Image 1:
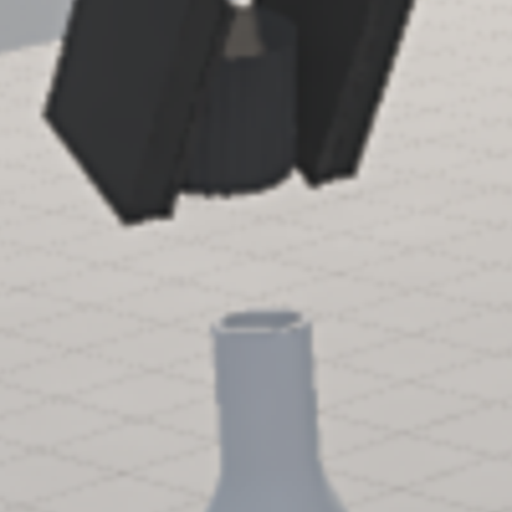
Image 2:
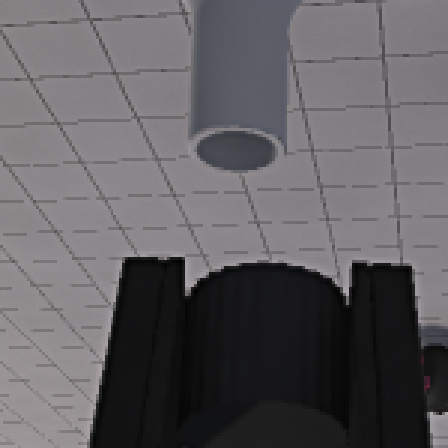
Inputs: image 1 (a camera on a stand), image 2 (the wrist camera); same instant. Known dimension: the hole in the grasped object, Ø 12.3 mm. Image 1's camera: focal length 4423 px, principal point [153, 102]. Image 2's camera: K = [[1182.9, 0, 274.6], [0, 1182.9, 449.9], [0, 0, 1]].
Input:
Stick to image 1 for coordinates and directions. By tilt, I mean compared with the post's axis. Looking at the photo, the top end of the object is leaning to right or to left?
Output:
right
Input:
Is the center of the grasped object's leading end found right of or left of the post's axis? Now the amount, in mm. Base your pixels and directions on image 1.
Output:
4.0 mm left
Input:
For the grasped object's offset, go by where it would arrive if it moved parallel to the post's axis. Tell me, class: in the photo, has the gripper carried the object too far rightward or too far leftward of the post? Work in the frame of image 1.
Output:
It has carried it too far leftward.
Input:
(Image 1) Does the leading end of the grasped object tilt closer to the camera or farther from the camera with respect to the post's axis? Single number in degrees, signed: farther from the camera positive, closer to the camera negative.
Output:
8.5
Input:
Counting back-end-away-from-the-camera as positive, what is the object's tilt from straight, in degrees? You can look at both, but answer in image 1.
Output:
-8.5 degrees
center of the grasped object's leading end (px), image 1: [210, 167]
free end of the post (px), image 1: [260, 320]
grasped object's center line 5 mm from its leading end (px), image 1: [212, 121]
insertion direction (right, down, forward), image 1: [0.07, 0.97, 0.21]
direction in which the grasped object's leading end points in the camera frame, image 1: [-0.03, 0.93, 0.35]
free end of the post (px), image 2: [236, 151]
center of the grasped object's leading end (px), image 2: [267, 307]
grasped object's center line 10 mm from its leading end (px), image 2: [264, 394]
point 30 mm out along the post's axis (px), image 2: [228, 430]
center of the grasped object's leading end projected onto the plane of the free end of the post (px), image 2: [270, 161]
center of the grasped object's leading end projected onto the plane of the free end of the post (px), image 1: [221, 323]
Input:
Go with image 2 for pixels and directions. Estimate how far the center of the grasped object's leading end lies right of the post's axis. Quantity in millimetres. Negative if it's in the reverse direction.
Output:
3.6
